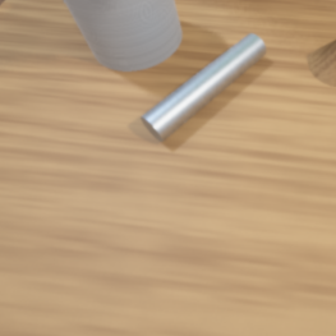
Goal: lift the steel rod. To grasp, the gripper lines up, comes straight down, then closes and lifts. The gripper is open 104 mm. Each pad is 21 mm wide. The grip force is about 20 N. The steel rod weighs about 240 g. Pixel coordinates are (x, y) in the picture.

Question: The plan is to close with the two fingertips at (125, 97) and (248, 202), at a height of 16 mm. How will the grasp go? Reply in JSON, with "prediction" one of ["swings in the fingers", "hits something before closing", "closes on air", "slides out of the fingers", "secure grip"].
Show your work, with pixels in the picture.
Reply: Way in: clear.
The fingers overlap it by 5 mm from their tips.
They meet a corner or a slope.
That's too steep for friction to hold.
Answer: {"prediction": "slides out of the fingers"}
